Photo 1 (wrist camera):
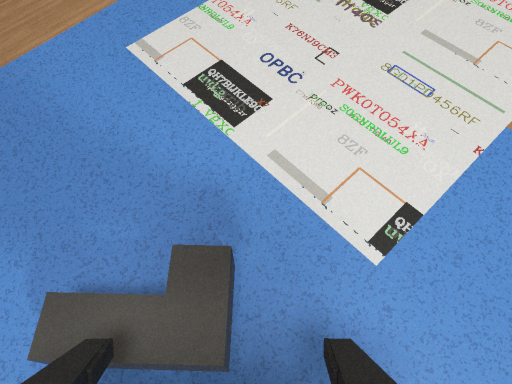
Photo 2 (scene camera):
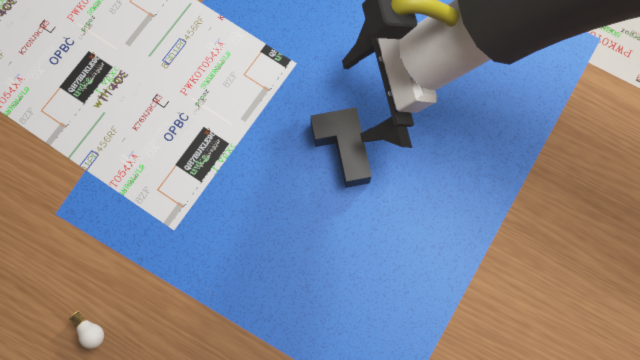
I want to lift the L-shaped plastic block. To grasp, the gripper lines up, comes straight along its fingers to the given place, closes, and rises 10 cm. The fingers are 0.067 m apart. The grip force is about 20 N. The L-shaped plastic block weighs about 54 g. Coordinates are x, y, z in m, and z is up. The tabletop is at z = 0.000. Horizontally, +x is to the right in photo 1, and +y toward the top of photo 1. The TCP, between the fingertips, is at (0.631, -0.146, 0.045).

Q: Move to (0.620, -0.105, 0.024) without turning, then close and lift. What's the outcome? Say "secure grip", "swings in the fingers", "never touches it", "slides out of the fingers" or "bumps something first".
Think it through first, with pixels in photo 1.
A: Open fingertips: (122, 249) and (281, 249)
Their height above the table: 0.024 m
Way in: clear.
The fingers overlap it by 0.005 m from their tips.
Width at the pads: 0.024 m
Once gripped, the pads press on it head-on.
Weight: about 54 g
Center of mass: (155, 320)
The pads can hold that.
Answer: secure grip
